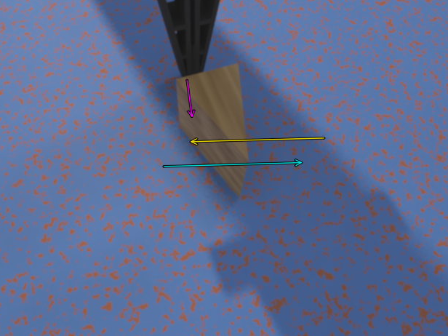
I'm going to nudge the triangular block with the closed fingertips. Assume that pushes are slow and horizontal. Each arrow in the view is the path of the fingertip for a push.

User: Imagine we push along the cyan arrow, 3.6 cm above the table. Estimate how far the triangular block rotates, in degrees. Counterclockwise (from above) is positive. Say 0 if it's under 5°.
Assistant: 31
